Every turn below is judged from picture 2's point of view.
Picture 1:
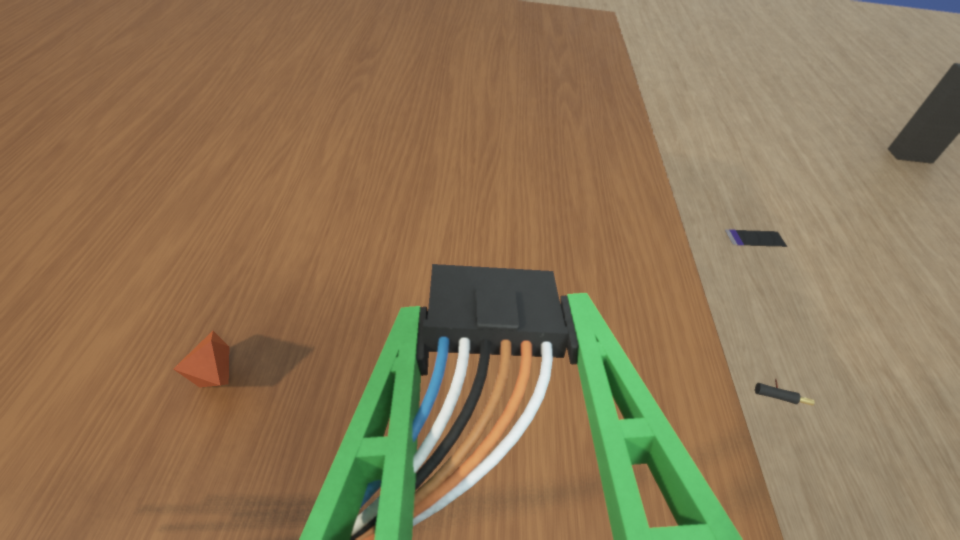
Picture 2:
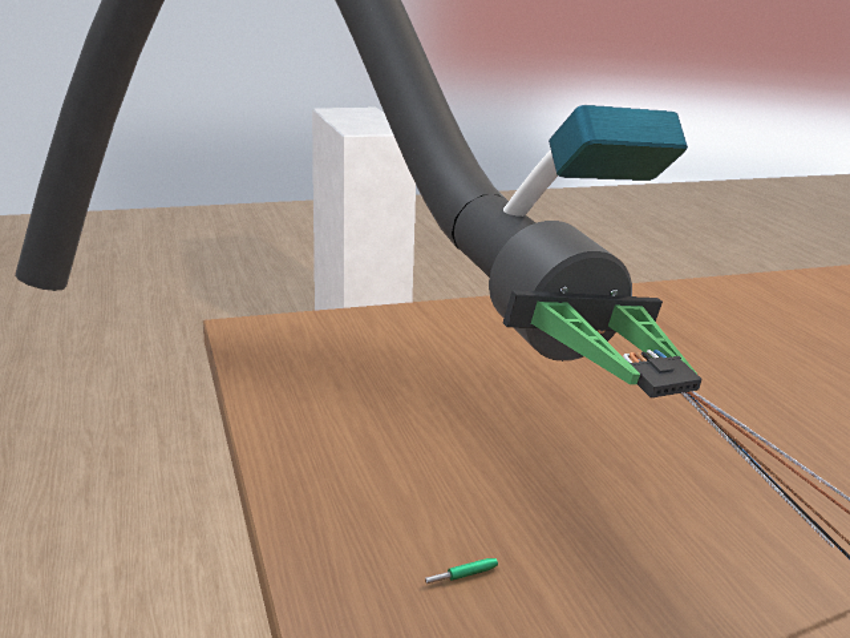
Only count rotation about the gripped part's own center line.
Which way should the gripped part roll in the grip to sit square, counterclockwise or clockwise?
clockwise
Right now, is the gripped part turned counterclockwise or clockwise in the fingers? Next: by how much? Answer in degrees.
counterclockwise, 10°
